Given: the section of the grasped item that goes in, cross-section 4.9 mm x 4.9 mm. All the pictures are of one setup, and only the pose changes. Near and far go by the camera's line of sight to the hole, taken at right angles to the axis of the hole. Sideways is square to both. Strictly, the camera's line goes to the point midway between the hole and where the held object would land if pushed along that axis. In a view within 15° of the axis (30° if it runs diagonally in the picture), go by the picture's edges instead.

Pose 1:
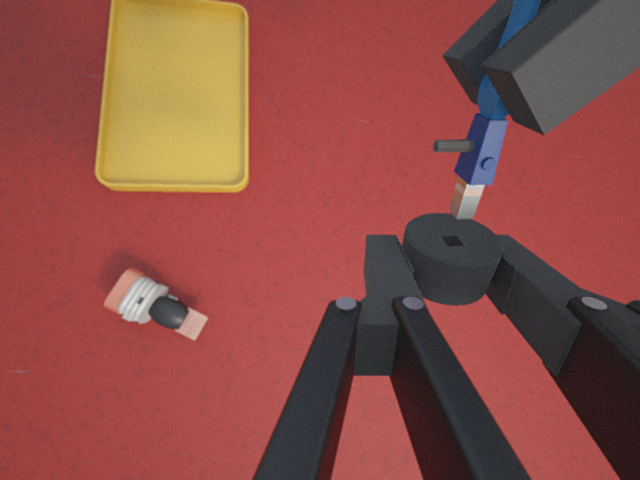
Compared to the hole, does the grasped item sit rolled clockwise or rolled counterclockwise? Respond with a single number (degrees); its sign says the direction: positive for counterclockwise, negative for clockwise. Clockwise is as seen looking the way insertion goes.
0.0
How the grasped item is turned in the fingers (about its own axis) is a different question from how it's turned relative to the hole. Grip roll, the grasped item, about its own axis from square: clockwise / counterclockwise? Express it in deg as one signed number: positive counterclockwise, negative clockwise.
0.0
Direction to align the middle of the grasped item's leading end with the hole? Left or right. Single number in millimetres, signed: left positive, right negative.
0.0
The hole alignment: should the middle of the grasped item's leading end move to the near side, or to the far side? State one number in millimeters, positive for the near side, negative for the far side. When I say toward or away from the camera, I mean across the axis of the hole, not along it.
0.0
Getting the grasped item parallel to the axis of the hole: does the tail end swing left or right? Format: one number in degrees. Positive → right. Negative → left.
0.0
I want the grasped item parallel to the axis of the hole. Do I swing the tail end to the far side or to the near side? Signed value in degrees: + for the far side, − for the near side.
0.0
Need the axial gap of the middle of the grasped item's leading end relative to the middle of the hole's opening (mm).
8.7

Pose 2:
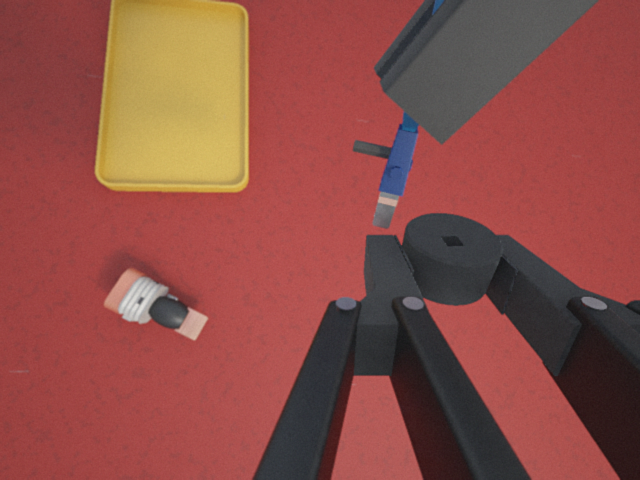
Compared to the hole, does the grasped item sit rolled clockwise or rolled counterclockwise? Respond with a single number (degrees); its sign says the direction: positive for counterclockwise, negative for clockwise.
-20.4
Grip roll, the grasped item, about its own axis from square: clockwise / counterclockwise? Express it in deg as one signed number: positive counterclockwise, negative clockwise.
-10.8
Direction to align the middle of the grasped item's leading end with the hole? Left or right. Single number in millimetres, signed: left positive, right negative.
-20.9
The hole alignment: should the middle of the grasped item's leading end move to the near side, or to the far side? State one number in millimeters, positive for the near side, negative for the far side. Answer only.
-8.6
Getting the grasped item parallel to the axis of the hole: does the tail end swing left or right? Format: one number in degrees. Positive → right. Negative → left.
-6.4
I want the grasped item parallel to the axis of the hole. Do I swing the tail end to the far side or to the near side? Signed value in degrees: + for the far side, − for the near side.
-3.2
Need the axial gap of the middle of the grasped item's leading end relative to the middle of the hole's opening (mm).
6.0

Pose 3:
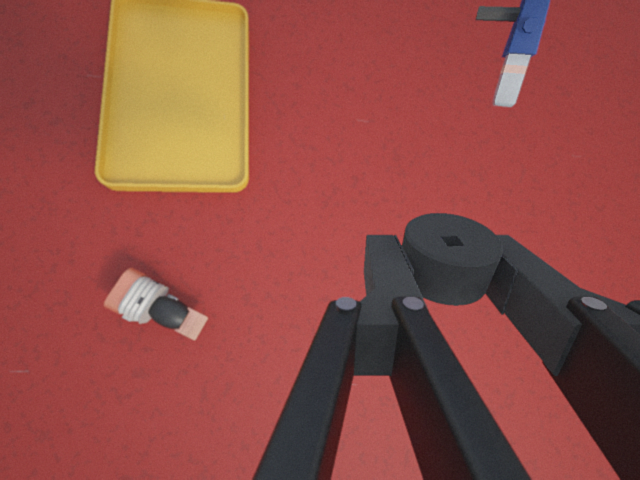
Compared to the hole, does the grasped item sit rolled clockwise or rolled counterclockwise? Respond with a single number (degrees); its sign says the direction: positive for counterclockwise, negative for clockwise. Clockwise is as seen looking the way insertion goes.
-25.8
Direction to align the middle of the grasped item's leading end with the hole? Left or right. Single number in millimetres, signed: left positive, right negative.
1.7
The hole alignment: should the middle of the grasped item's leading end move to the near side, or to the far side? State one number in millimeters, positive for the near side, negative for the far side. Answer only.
15.1
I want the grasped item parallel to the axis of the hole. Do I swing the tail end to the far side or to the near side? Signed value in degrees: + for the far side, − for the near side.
-11.8
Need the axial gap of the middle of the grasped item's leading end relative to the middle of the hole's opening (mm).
35.8

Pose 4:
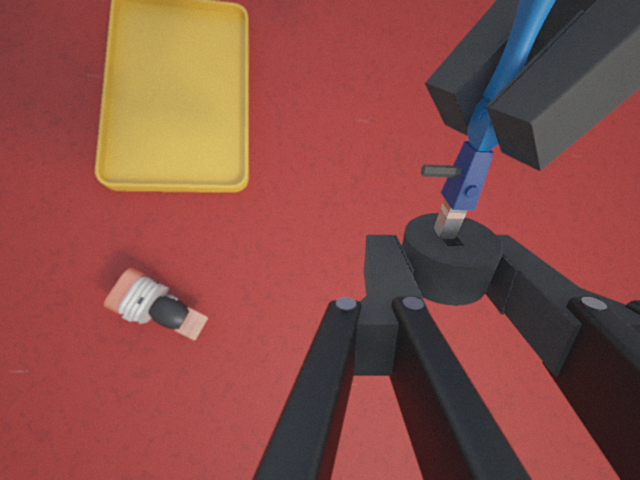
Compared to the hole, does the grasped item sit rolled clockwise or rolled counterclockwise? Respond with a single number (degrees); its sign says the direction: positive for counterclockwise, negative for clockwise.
-2.5
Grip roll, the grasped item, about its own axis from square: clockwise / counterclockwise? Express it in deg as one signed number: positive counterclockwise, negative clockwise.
-22.3
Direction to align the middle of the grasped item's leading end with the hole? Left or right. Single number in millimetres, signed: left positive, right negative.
-2.8
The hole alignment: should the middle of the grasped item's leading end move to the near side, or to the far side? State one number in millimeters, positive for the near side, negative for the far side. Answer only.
-1.7
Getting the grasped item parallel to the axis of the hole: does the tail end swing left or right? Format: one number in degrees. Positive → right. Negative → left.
-4.4
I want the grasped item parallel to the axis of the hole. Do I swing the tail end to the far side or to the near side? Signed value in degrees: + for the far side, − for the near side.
2.0
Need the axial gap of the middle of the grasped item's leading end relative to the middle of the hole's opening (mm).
2.3

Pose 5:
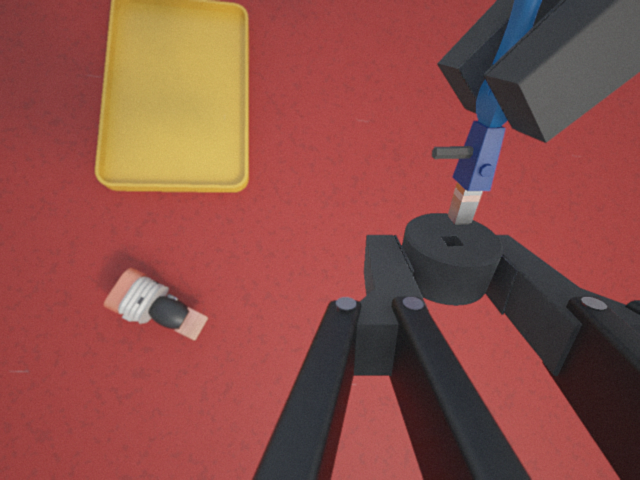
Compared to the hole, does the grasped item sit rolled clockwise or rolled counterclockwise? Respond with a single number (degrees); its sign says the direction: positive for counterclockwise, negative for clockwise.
0.0
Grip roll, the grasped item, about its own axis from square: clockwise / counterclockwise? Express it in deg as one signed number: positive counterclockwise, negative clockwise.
-5.6
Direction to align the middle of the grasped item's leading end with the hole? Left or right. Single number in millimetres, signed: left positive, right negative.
0.0
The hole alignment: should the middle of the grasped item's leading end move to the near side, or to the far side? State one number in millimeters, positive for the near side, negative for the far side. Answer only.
0.0
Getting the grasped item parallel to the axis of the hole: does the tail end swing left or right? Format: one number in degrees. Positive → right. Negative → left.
-0.1
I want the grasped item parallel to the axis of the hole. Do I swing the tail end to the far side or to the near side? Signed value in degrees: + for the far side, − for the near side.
0.1
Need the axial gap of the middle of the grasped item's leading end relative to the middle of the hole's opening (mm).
7.0

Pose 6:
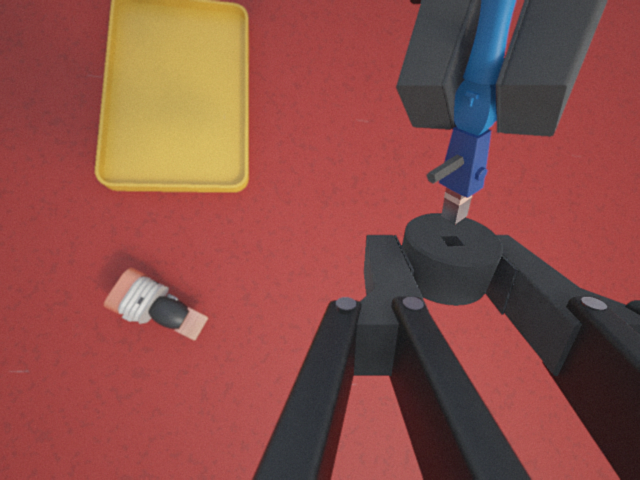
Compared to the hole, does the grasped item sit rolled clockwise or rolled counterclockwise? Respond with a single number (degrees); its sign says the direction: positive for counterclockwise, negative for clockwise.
28.4
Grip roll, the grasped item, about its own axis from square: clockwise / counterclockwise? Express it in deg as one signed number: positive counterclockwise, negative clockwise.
-21.5
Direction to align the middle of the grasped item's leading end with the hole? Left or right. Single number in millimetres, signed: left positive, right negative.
-1.5
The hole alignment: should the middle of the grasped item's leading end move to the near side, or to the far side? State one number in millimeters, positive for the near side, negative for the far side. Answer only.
-1.0
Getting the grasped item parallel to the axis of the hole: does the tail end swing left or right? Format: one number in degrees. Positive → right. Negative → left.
3.3
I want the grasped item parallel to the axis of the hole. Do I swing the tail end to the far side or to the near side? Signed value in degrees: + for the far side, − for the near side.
14.4
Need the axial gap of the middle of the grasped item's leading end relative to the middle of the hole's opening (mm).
8.1

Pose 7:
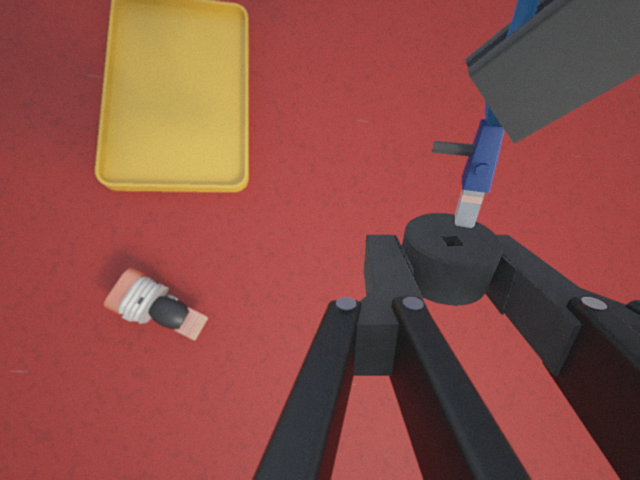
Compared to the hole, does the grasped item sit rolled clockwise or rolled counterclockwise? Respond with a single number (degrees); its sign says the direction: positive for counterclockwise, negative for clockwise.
-24.9
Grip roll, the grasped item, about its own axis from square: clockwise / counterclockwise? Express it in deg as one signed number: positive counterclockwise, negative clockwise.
0.0
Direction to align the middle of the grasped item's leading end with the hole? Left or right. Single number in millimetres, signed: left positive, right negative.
1.4
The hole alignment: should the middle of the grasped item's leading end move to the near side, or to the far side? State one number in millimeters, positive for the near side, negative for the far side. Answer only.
-2.1
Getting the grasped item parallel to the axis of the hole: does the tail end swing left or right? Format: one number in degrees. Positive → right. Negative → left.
1.4
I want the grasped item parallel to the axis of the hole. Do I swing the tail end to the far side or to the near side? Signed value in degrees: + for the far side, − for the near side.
-0.7
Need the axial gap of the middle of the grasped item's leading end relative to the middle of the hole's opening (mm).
7.8

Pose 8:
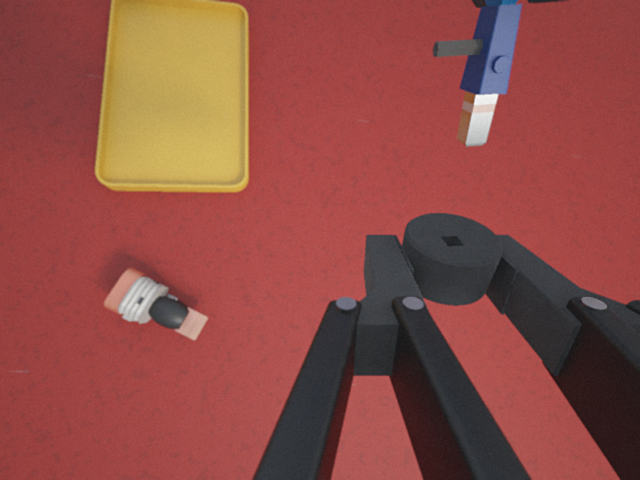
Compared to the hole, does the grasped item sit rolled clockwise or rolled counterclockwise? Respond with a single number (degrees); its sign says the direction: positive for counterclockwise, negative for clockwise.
0.0
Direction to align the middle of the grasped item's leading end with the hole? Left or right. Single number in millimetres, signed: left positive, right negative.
-2.8
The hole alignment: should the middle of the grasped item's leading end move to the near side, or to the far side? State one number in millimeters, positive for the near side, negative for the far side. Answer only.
-2.3
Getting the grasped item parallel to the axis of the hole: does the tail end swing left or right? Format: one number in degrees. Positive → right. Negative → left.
3.4
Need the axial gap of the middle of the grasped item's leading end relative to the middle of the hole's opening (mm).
29.9
